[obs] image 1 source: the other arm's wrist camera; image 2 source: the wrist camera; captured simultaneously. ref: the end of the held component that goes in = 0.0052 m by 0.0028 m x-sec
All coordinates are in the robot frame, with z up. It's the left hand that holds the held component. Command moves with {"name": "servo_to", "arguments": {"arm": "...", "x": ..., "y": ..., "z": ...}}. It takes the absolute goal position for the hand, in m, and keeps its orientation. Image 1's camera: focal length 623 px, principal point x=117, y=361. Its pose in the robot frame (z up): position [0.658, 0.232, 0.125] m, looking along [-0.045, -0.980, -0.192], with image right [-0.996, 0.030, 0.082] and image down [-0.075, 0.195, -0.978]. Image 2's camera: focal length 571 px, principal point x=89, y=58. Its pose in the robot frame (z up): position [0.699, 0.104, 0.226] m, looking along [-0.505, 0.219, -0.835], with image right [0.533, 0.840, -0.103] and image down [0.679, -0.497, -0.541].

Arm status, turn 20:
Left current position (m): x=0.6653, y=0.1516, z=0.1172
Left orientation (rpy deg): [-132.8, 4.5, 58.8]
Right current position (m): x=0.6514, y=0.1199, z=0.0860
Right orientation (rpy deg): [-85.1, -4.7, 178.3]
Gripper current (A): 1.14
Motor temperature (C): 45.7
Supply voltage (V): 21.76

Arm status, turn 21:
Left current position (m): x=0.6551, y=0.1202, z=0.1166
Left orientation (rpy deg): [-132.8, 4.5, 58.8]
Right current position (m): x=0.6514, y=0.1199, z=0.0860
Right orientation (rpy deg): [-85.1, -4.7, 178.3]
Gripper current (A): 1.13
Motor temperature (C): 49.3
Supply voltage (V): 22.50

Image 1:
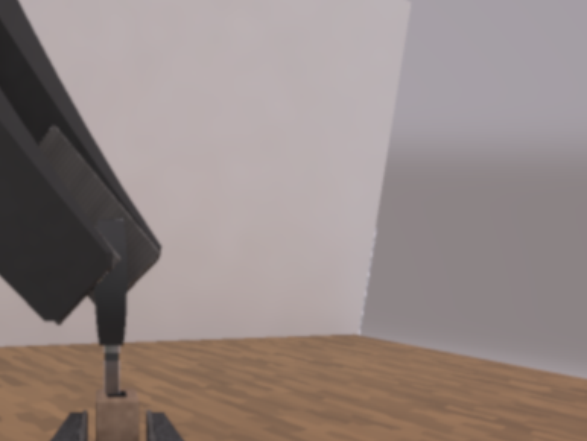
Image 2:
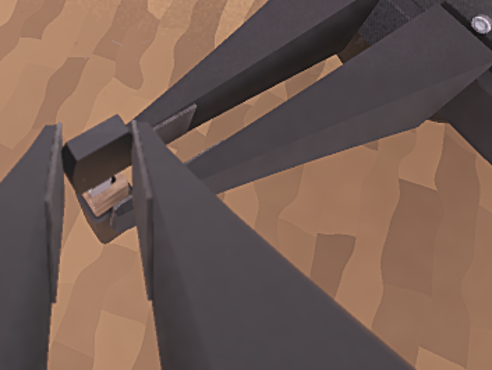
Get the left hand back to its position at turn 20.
{"name": "servo_to", "arguments": {"arm": "left", "x": 0.6653, "y": 0.1516, "z": 0.1172}}
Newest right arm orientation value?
[-85.1, -4.7, 178.3]
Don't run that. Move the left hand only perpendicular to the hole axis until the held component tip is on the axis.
{"name": "servo_to", "arguments": {"arm": "left", "x": 0.6543, "y": 0.1217, "z": 0.1167}}
